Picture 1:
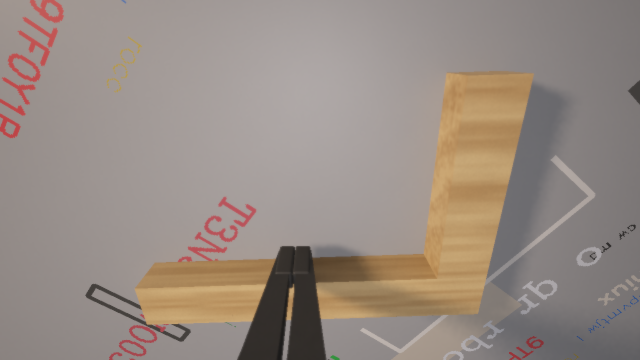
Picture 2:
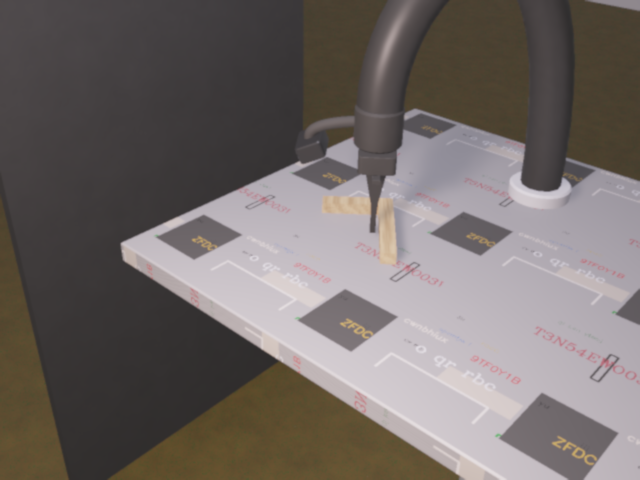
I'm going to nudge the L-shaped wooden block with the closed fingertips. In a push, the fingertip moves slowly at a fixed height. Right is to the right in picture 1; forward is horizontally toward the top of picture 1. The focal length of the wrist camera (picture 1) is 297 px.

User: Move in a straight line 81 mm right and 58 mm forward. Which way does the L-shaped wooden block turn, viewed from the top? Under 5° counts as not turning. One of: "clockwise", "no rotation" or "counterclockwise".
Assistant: clockwise

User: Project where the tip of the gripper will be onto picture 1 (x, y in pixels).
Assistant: (517, 116)

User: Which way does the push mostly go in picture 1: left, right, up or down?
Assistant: right

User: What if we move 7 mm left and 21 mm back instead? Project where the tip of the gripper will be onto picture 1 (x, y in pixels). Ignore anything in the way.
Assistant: (282, 291)

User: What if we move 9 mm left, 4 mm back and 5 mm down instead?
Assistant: (277, 254)

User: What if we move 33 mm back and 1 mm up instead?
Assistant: (297, 313)
